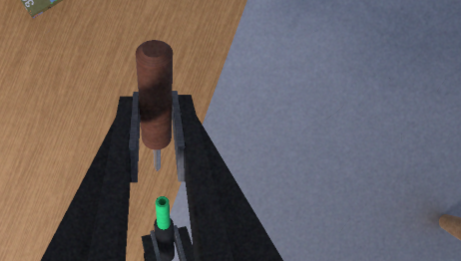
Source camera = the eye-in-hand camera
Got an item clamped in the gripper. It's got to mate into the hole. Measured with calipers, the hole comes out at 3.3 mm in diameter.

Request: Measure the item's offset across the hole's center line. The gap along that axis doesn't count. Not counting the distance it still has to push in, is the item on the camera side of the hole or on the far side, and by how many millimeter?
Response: On the far side, 2.1 mm.
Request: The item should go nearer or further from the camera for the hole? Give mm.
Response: Nearer, 2.1 mm.
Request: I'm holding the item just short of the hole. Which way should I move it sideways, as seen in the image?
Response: Right.
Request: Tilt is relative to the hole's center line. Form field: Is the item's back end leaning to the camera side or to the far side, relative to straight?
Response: The back end leans 7.2° to the camera side.
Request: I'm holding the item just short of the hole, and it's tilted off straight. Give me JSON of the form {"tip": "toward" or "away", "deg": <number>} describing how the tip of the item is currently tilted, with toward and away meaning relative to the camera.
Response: {"tip": "away", "deg": 7.2}
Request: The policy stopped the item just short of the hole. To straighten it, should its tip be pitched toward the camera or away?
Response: Its tip should be pitched toward the camera.
